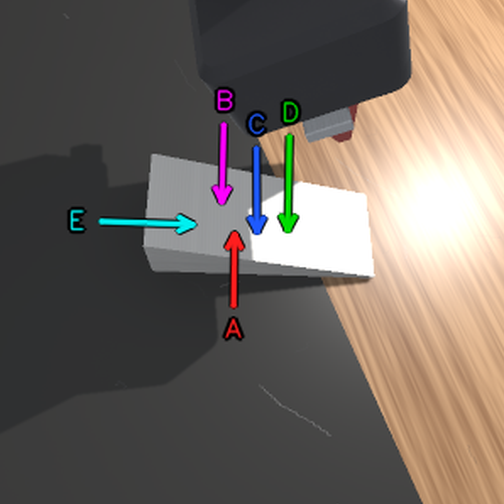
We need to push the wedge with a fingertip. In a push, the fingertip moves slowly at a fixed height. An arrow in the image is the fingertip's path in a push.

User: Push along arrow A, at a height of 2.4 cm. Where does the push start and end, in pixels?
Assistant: From (233, 305) to (234, 234)

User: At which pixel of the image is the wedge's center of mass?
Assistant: (233, 222)

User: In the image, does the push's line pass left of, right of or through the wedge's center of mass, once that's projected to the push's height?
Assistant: Through it

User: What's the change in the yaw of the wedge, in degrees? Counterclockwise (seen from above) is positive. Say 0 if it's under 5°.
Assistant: 0
